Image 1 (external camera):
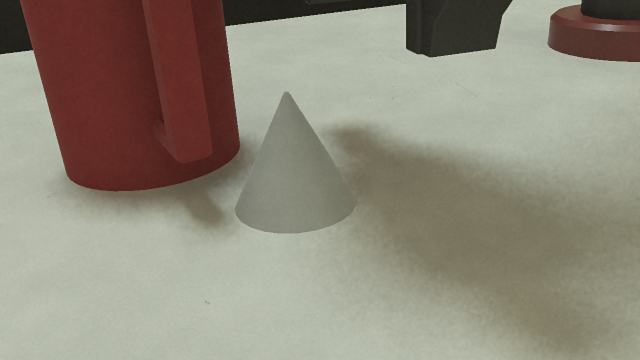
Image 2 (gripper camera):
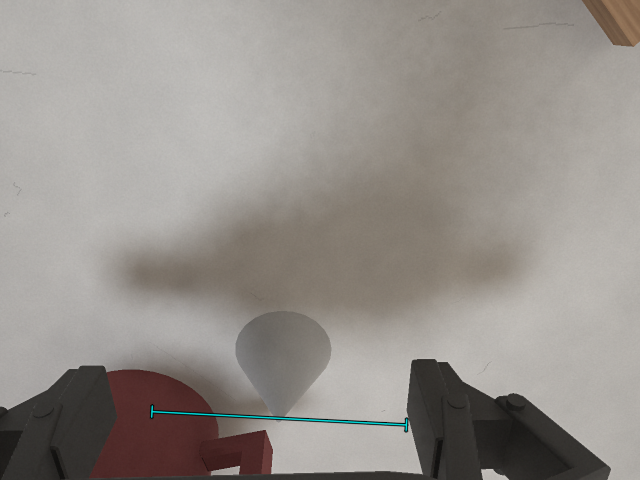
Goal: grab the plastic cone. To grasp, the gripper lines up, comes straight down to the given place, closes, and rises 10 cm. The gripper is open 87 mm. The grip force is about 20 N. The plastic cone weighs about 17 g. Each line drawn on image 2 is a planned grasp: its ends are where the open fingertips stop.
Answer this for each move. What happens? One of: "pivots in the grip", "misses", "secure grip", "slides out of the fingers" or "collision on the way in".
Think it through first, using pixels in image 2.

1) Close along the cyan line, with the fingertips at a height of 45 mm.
Open fingertips: [151, 411] and [406, 424]
Way in: clear.
Between the pads: nothing. They close 6 mm short of it.
Answer: misses
